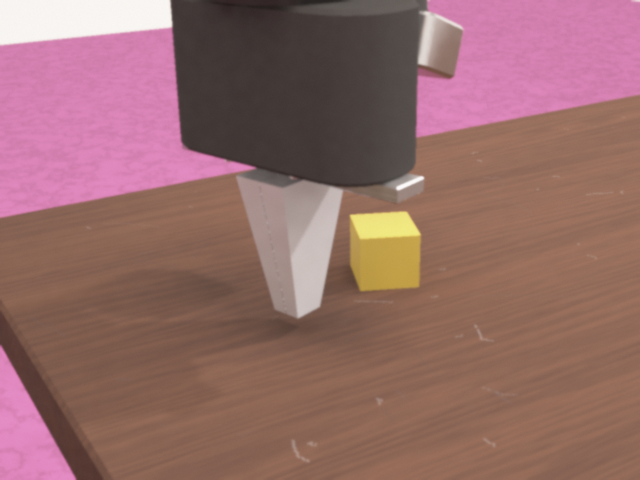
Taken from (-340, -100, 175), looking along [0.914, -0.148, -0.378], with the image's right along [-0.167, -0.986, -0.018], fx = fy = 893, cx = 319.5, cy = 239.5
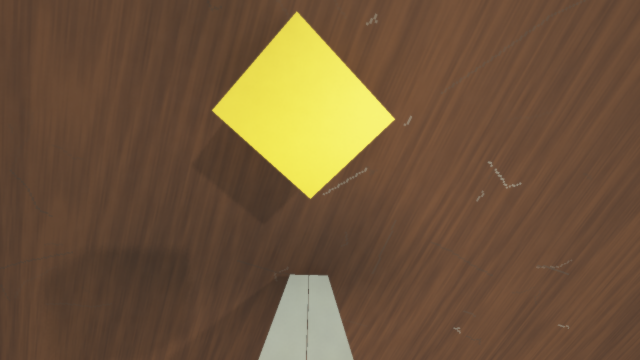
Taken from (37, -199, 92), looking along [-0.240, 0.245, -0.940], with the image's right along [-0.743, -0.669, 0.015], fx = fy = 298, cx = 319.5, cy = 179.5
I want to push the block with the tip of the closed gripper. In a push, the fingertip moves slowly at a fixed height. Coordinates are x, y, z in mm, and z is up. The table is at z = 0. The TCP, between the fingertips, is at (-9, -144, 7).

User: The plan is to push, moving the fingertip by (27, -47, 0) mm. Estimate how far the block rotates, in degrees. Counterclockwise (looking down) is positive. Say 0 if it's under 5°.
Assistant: 21
